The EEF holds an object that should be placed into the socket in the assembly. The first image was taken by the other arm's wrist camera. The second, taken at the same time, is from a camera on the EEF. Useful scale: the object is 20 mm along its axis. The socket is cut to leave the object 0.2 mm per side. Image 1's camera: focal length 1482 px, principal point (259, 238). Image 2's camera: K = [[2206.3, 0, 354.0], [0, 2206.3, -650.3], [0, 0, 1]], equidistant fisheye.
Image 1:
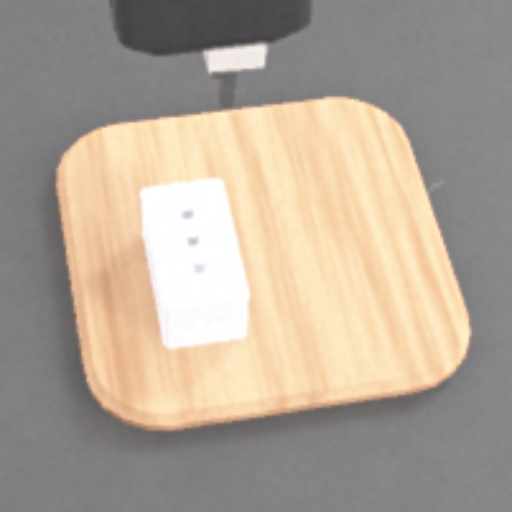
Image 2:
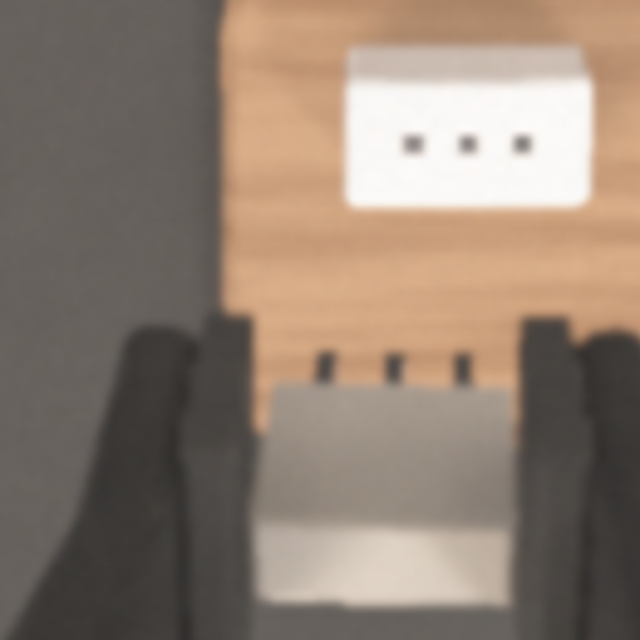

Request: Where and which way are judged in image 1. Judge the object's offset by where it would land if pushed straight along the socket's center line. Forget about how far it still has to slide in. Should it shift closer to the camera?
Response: No

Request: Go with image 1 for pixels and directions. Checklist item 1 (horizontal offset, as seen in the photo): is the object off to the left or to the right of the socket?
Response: Right
